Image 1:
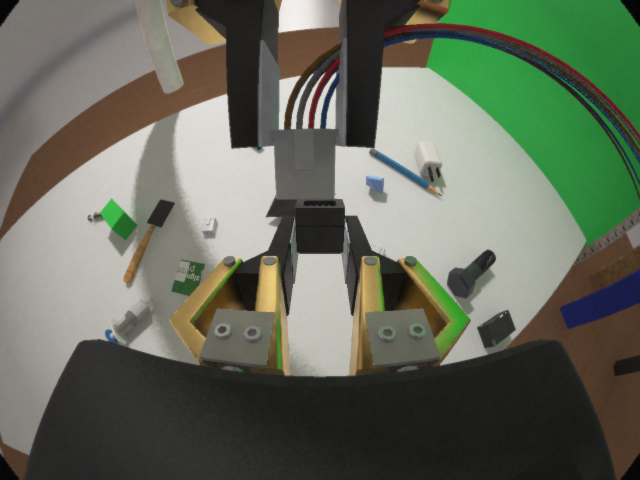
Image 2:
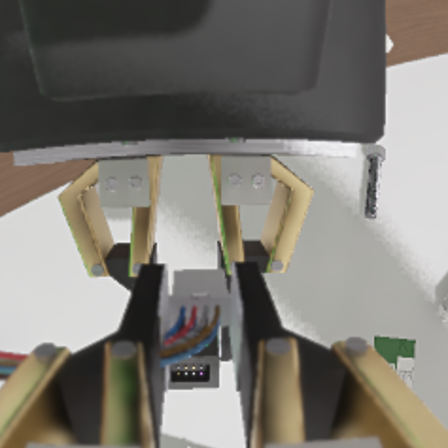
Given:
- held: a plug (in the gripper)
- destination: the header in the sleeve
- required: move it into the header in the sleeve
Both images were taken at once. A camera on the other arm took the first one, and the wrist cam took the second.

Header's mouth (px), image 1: [319, 203]
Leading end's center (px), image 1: [305, 195]
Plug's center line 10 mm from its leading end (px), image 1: [305, 158]
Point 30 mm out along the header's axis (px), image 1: [319, 140]
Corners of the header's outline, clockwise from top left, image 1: [304, 200], [335, 200], [336, 205], [303, 205]
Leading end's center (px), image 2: [198, 281]
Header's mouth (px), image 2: [189, 373]
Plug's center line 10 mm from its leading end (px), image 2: [199, 298]
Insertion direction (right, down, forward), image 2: [-0.02, -0.54, 0.84]
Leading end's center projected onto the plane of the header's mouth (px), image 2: [197, 258]
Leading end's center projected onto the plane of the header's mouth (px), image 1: [307, 248]
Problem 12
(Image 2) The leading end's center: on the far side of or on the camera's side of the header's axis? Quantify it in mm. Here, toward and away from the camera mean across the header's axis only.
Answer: 49 mm to the camera's side
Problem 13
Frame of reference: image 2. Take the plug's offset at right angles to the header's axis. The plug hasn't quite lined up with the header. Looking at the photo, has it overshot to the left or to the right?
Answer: It has overshot to the right.
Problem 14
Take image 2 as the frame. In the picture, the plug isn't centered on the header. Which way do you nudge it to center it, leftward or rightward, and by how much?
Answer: Leftward, 4 mm
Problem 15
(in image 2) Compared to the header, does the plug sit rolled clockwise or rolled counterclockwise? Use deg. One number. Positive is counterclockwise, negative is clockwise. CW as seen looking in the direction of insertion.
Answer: 0
